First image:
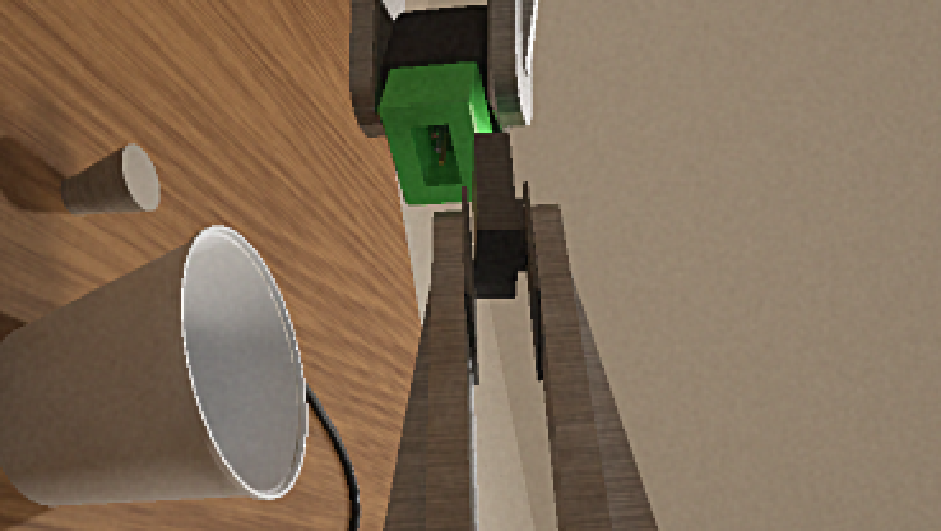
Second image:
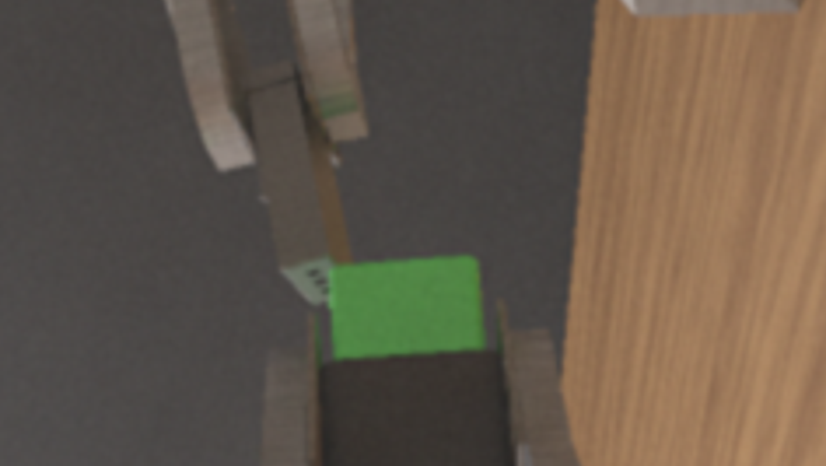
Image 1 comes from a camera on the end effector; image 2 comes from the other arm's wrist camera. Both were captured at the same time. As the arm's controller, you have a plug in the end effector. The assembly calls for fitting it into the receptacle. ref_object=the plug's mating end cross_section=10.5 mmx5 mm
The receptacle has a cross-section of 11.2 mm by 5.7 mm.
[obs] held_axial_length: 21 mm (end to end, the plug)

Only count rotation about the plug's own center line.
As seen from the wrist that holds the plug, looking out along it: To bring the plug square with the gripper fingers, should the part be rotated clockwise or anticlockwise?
Anticlockwise
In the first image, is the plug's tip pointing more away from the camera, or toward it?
Away
